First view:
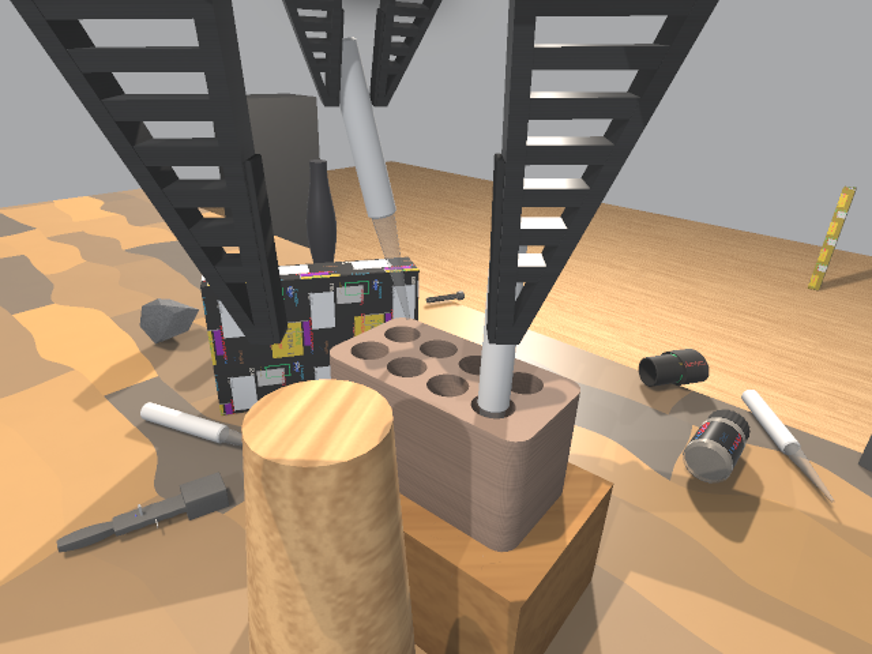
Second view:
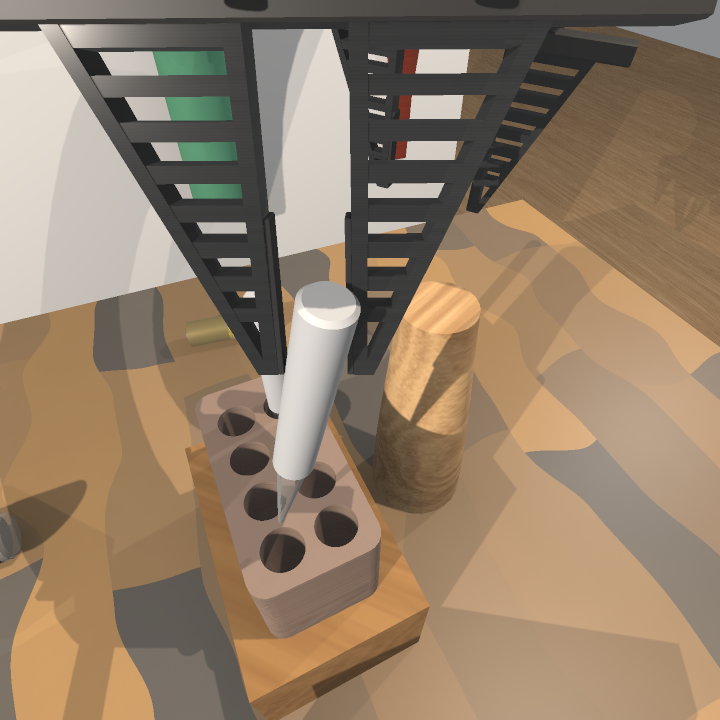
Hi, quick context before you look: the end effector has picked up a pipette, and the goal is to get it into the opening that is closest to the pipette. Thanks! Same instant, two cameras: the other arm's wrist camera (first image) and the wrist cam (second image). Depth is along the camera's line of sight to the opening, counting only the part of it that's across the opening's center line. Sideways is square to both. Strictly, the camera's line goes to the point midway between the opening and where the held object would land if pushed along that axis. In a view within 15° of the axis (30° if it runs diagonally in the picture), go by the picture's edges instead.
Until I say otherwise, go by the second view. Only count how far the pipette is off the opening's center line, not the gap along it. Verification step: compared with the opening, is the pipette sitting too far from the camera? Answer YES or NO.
YES
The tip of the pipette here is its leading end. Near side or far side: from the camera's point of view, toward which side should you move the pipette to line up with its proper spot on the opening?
Near side
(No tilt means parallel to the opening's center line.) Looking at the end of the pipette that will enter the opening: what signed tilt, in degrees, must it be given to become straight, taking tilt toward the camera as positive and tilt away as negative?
10°
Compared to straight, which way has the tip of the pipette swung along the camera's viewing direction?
Away from the camera
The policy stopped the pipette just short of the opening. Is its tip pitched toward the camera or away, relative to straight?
Its tip is pitched away from the camera.
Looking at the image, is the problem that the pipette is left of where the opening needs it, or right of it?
It's right of it.
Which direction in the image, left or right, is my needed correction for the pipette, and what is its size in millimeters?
Left, 2.2 mm
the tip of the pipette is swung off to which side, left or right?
left
